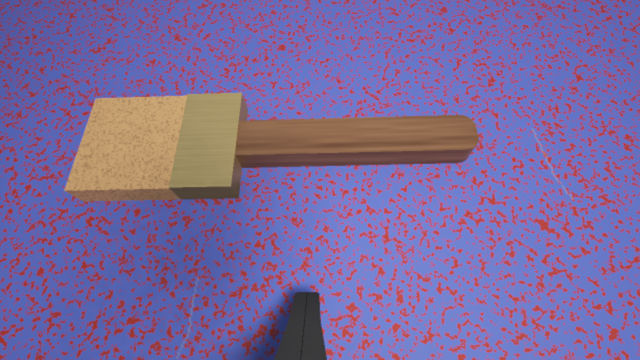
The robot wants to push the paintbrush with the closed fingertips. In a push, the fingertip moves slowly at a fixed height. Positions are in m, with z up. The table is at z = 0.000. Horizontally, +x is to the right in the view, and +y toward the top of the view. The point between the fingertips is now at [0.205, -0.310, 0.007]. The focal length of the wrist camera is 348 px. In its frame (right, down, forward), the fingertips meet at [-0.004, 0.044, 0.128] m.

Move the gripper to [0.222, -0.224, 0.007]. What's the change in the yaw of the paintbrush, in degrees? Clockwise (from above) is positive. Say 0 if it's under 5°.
-18
